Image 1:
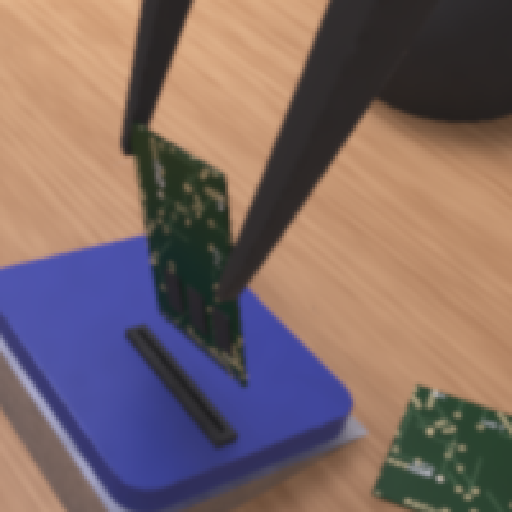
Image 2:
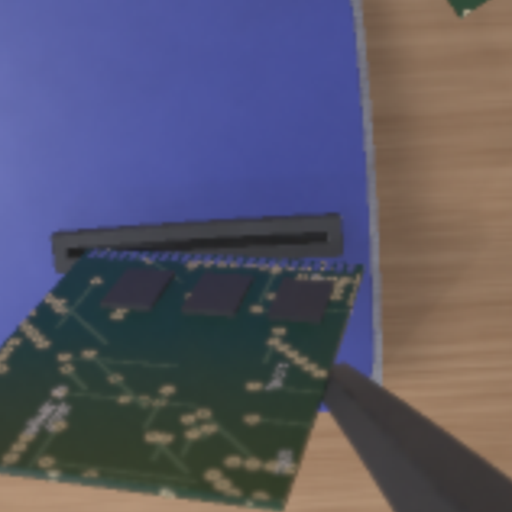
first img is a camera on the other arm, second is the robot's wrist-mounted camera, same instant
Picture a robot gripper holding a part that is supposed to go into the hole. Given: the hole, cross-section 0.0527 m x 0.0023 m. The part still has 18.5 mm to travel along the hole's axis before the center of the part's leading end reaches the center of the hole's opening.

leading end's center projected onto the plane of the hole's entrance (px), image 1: (190, 388)
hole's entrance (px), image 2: (196, 244)
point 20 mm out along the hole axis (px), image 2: (190, 266)
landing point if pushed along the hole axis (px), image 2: (224, 238)
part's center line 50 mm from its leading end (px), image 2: (132, 400)

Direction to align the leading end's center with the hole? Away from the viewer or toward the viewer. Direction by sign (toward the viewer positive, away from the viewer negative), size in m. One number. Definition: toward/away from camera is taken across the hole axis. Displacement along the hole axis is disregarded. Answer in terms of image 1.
-0.0037

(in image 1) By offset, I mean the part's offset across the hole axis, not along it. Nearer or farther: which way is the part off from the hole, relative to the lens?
Nearer
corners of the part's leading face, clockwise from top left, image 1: (159, 314), (163, 312), (246, 385), (242, 387)
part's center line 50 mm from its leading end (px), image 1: (181, 208)
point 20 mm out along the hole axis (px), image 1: (189, 333)

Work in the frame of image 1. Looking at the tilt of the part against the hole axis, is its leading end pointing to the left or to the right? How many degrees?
right, 17°
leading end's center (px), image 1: (200, 347)
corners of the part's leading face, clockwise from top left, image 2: (90, 249), (360, 263), (360, 272), (92, 256)
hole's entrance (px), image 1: (179, 378)
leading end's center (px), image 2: (221, 258)

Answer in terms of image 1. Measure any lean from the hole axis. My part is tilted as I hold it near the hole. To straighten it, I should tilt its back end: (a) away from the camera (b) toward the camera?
b

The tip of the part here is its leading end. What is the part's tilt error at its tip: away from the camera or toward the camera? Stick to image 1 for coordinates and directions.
The tip is off by 3° toward the camera.

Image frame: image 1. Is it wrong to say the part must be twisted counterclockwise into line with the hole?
No

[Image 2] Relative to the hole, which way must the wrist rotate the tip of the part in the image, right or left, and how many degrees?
Left, 12 degrees

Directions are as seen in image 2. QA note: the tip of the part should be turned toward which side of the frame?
Left

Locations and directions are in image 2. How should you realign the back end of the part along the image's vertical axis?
Tilt it up

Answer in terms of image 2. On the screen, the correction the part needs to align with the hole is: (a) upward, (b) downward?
(b) downward

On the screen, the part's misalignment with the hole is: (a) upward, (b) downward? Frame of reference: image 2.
(a) upward
